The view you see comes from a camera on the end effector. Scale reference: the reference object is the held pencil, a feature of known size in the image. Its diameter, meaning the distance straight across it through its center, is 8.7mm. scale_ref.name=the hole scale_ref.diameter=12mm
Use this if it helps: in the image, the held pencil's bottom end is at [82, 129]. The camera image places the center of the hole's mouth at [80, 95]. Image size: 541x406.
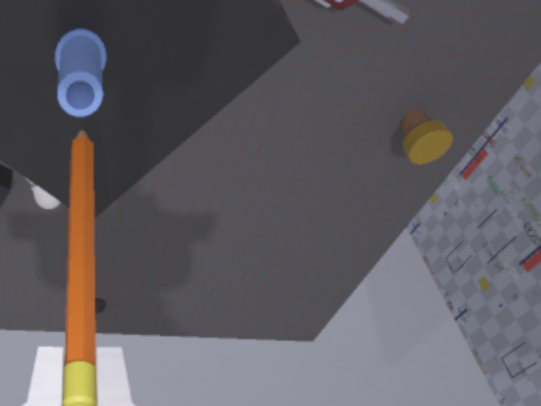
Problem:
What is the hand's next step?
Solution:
It's lined up and straight, so guide it straight in.
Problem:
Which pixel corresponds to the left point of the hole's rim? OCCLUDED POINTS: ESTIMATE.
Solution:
[65, 95]
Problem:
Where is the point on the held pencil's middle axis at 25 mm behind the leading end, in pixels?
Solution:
[81, 170]
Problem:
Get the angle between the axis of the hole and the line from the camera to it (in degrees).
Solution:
29
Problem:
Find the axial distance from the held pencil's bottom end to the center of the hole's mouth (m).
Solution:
0.0234
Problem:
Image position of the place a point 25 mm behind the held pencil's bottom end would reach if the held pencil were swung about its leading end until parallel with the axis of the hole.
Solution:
[81, 170]
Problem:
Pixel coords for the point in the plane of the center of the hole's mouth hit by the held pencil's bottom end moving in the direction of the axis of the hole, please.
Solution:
[82, 96]
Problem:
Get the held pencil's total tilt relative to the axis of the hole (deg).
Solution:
0
